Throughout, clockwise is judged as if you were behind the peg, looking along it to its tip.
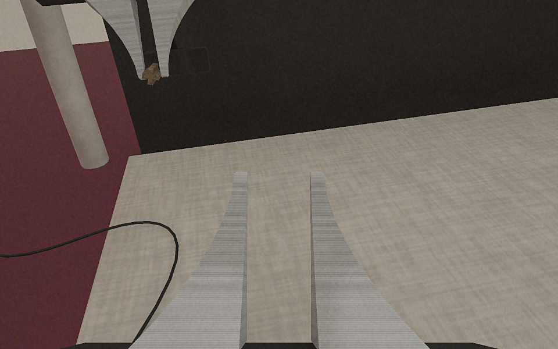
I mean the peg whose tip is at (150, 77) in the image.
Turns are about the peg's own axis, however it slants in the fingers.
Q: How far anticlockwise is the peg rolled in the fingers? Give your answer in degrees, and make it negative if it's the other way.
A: 14
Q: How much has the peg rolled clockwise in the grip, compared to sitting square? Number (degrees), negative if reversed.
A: -14
